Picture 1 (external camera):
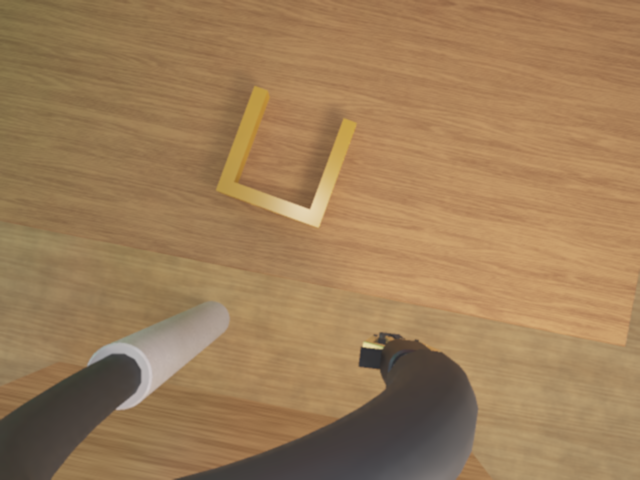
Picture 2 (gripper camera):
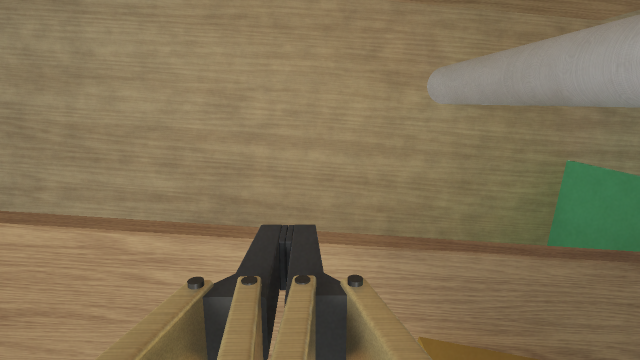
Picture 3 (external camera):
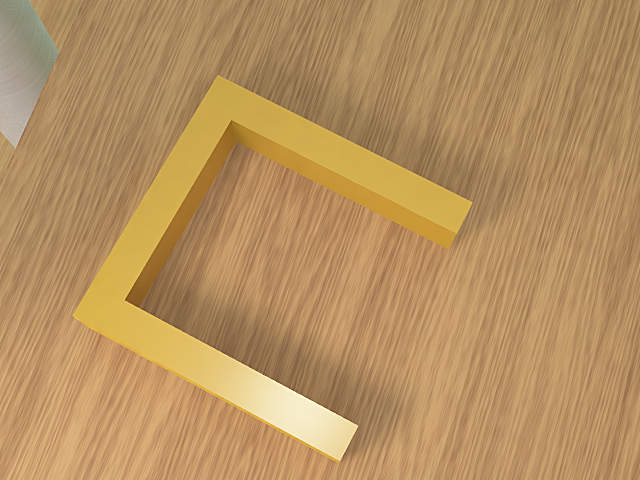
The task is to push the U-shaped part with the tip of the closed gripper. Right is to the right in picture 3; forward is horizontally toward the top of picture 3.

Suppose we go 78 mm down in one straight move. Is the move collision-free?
Yes.
